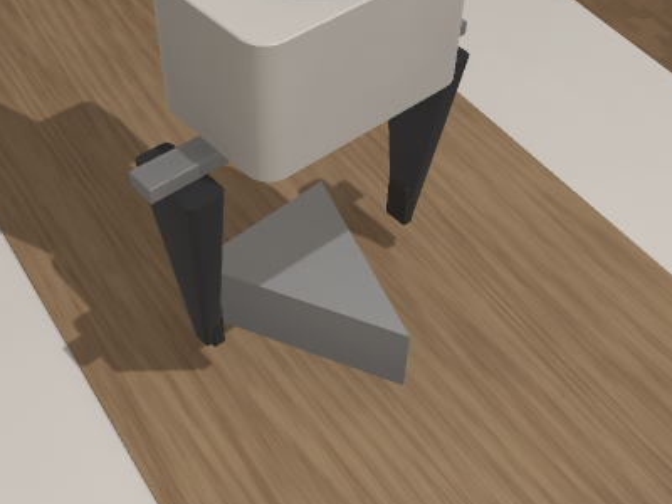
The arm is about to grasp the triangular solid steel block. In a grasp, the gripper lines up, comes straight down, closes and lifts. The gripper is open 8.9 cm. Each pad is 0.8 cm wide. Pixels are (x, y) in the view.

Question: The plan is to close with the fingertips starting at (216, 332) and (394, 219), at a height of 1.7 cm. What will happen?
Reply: It's held firmly, and lifts cleanly.
